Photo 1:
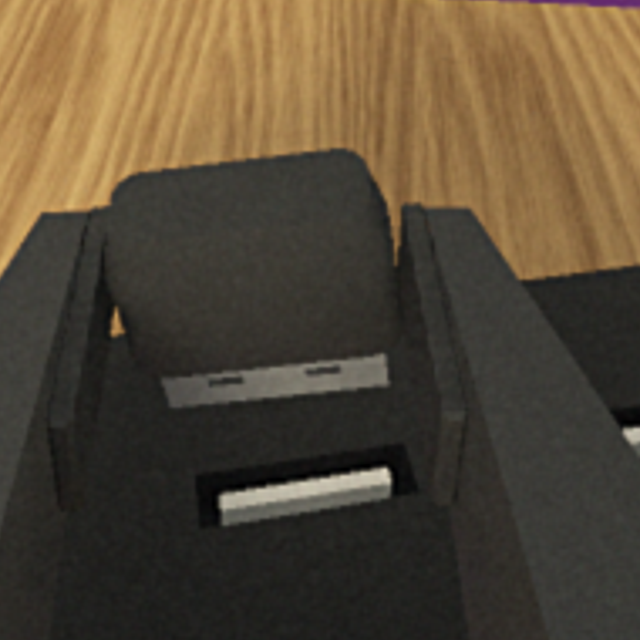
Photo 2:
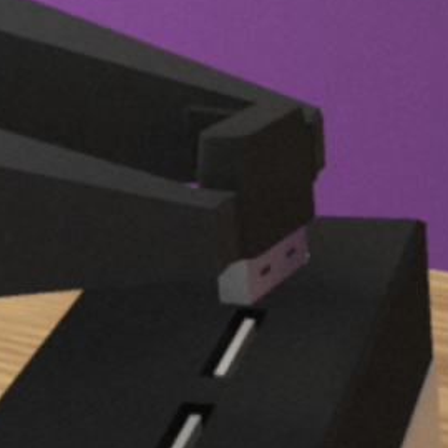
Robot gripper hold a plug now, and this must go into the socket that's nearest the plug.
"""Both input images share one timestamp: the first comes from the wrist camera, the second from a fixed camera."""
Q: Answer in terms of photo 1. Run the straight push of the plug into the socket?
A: Not yet. Swing the plug's upper end 9 degrees right and 4 degrees away from the camera, pivoting on its leading end. Roll it 8 degrees counterclockwise, as seen from its upper end. Shift the plug 3 mm right and 5 mm towards the camera. Then guide it straight in.
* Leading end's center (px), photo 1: (278, 374)
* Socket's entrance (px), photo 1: (306, 484)
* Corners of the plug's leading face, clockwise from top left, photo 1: (174, 363), (382, 340), (389, 386), (171, 409)
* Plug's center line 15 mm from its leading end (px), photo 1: (257, 281)
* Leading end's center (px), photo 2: (265, 282)
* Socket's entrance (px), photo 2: (234, 341)
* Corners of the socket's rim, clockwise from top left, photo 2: (237, 307), (269, 309), (230, 378), (197, 376)
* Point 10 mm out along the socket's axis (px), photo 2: (228, 287)
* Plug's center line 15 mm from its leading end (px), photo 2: (258, 193)
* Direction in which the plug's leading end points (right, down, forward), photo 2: [0.06, 0.96, 0.27]
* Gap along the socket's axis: 10 mm
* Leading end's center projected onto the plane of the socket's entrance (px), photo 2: (271, 337)
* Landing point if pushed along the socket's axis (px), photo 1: (277, 436)
